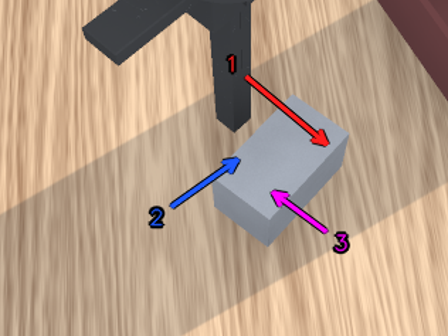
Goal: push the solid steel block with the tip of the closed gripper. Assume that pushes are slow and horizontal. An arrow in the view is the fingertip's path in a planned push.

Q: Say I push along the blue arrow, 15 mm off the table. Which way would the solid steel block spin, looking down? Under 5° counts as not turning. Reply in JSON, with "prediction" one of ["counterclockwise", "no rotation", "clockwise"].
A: {"prediction": "no rotation"}
